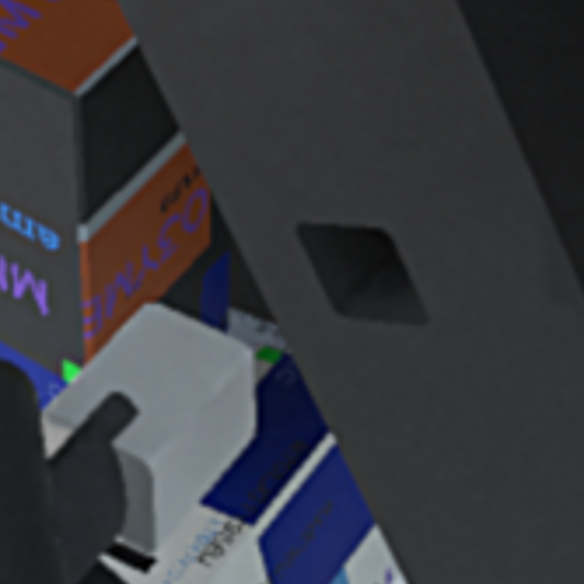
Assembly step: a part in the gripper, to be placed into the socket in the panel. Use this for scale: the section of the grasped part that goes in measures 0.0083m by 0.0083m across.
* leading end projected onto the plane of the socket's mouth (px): (342, 209)
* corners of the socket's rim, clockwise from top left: (290, 221), (387, 227), (434, 328), (336, 317)
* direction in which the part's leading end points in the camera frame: [0.64, -0.48, 0.61]
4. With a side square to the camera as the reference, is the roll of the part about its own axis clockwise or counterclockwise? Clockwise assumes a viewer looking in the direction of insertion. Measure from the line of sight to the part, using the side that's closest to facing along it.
counterclockwise
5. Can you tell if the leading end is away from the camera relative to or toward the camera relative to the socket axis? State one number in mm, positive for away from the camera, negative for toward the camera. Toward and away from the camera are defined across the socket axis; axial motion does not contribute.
-4.3
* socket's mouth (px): (361, 274)
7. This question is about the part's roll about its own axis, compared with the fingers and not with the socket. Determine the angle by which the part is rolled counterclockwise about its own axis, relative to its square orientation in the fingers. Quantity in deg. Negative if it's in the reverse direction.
-24.7
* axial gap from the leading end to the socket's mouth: 17.3 mm
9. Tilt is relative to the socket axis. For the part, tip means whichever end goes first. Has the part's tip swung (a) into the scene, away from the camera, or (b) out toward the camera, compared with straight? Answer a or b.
a
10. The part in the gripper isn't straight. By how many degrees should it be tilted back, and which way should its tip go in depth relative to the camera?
5.0°, tip toward the camera
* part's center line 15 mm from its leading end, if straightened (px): (61, 524)
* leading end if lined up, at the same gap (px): (224, 433)
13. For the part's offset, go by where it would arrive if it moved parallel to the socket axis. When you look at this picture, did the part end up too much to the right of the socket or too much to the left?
left
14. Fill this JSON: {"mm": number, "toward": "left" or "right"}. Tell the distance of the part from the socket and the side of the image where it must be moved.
{"mm": 3.9, "toward": "right"}
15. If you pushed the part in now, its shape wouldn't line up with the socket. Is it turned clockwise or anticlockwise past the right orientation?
It's turned clockwise past it.
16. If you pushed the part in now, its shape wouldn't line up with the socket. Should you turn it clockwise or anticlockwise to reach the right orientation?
Turn it anticlockwise.
